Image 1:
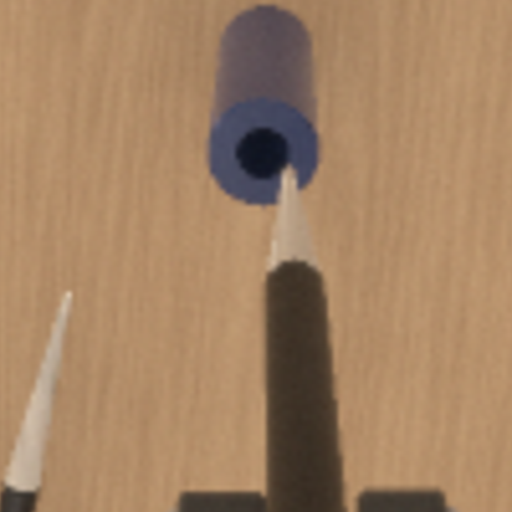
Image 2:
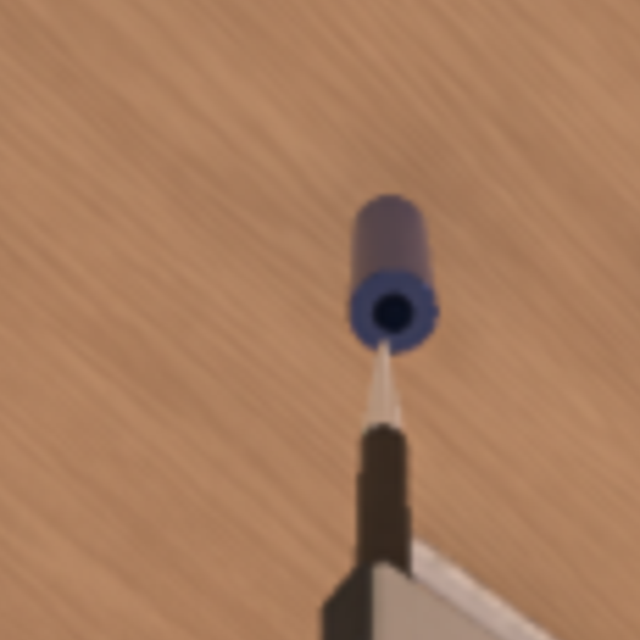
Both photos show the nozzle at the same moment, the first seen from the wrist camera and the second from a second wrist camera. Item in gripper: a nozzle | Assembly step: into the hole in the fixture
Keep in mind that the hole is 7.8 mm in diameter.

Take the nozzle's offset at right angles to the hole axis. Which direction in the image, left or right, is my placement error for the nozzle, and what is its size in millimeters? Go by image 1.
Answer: Right, 3.6 mm
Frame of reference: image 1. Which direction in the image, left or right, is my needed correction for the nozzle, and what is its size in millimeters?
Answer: Left, 3.6 mm
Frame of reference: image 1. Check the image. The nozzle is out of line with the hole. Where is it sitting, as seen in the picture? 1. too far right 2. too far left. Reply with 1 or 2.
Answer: 1
